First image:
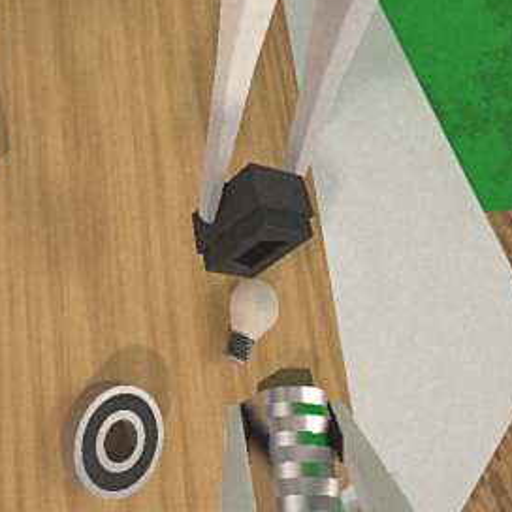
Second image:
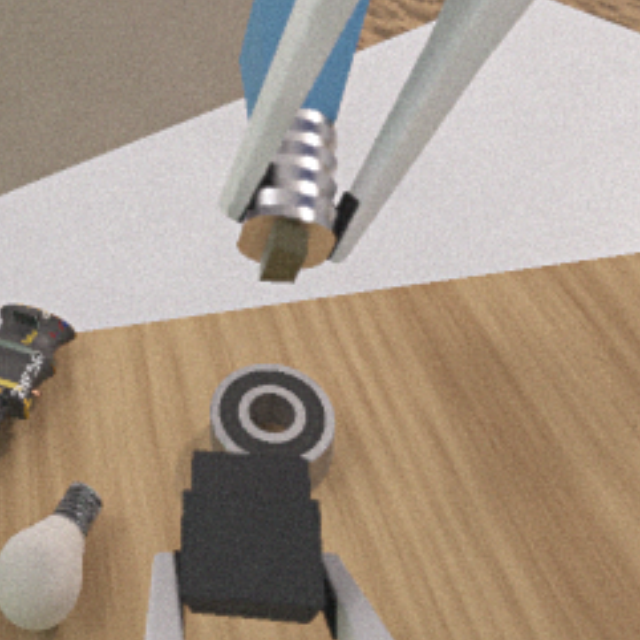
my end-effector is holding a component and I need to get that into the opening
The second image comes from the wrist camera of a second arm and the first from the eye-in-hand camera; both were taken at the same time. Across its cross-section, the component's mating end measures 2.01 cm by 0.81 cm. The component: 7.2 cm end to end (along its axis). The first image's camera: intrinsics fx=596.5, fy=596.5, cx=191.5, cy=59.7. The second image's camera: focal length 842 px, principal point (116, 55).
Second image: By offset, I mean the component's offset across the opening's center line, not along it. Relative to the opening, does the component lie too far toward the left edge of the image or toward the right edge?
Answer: It lies too far toward the right edge.
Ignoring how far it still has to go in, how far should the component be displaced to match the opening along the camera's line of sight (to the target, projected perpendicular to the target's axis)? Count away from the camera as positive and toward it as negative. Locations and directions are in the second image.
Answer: +7 mm
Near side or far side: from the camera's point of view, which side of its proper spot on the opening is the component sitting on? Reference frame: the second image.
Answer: Near side
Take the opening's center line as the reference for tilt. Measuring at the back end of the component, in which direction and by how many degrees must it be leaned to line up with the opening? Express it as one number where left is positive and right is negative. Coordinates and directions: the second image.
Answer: +5°
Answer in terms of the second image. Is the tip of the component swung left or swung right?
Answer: It's swung left.
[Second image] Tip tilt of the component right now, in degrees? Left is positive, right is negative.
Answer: +5°
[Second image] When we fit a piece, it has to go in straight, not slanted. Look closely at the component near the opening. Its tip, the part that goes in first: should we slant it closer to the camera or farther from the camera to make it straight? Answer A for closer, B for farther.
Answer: B
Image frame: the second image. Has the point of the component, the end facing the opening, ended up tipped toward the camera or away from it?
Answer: Toward the camera
